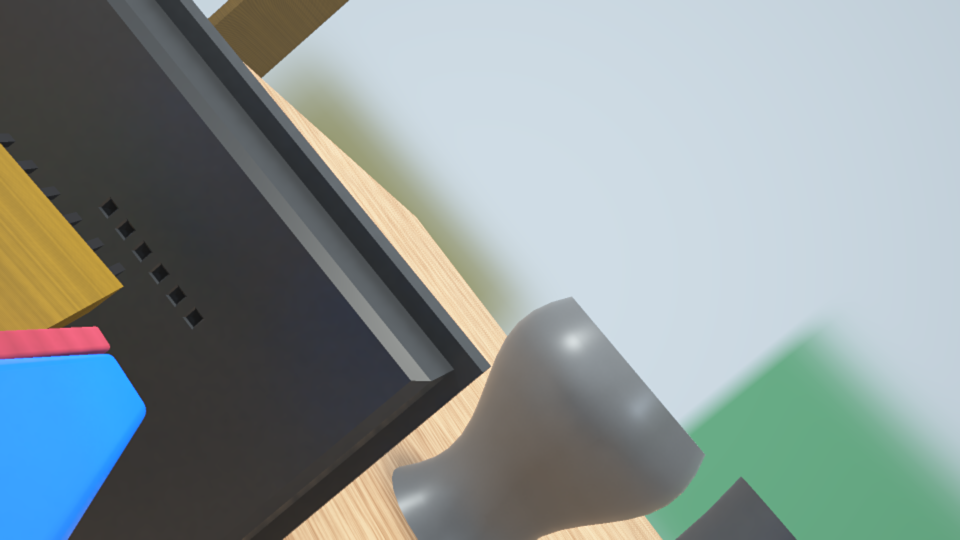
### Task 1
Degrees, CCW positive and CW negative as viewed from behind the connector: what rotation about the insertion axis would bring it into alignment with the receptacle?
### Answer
4°

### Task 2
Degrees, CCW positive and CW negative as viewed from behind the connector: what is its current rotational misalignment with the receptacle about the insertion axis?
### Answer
-4°

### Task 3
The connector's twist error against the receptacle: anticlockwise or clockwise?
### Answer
The twist error is clockwise.

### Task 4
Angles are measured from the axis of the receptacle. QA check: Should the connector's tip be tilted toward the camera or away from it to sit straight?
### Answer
The tip should be tilted 13° toward the camera.

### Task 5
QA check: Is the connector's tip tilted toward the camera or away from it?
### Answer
The tip is tilted 13° away from the camera.

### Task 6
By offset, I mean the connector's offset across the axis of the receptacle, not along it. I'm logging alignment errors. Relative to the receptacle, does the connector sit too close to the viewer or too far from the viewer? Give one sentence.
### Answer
It sits too far from the viewer.

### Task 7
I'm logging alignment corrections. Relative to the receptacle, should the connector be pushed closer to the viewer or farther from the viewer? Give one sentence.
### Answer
It should be pushed closer to the viewer.

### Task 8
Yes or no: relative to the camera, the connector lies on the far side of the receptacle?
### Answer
Yes

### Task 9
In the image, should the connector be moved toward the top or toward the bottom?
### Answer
Bottom

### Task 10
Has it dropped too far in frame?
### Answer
No

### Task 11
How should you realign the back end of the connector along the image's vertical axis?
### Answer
Tilt it up

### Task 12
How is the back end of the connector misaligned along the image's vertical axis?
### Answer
Tilted down

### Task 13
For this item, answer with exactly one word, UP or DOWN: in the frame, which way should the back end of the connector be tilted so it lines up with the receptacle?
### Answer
UP
